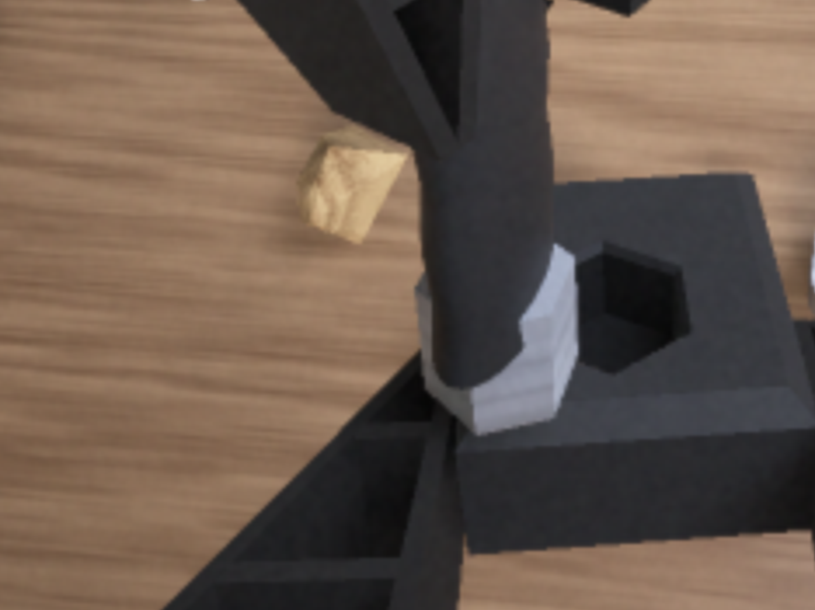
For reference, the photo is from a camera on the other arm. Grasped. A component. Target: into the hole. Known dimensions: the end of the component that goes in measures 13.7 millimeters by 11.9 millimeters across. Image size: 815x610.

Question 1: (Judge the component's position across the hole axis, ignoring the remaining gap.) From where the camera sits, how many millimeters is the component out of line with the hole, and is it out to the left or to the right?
10.0 mm, to the left
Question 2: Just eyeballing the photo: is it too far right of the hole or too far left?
It's too far left.
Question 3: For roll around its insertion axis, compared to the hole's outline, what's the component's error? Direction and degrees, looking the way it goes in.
Clockwise 18°
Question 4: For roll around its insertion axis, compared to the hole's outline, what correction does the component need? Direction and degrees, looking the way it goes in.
Counterclockwise 18°
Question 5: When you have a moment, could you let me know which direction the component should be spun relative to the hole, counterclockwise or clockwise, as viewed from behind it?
Counterclockwise
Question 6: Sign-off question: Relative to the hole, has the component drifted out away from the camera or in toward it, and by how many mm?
In toward the camera, 8.1 mm
